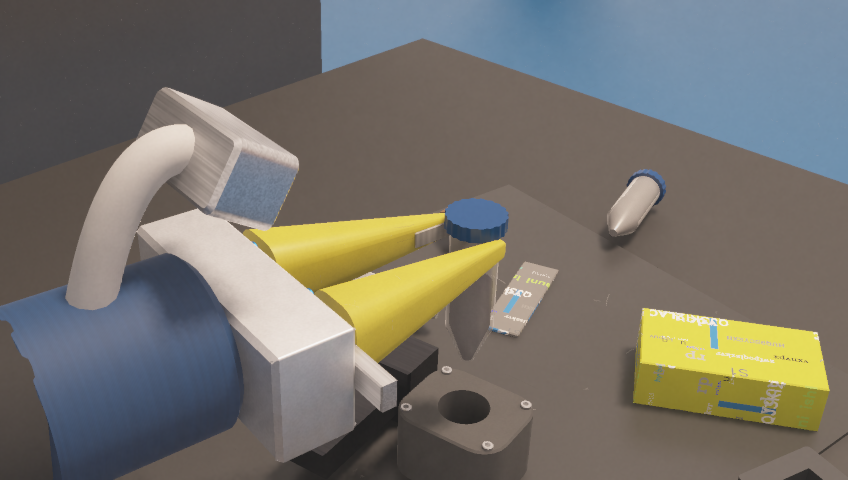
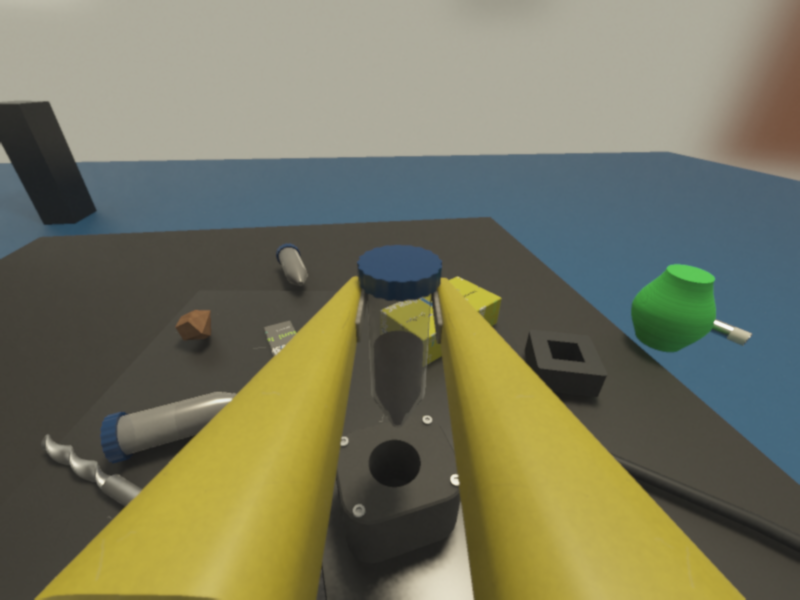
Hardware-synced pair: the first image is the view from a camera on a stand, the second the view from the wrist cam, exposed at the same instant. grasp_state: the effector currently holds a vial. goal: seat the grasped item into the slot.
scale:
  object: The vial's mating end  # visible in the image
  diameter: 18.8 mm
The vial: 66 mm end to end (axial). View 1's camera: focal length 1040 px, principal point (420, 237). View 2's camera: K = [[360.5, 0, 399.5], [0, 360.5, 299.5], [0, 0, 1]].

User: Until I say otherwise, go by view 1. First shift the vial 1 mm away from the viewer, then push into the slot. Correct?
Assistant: Yes. It's already straight, so go ahead.
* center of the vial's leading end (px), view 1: (466, 359)
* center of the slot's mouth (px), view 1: (464, 406)
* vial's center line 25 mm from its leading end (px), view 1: (470, 306)
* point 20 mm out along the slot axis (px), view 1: (466, 367)
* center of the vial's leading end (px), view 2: (397, 422)
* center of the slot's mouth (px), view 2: (394, 462)
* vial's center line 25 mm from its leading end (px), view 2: (398, 372)
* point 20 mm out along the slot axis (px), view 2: (394, 429)
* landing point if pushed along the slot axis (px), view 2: (396, 464)
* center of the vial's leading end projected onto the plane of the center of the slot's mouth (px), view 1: (463, 409)
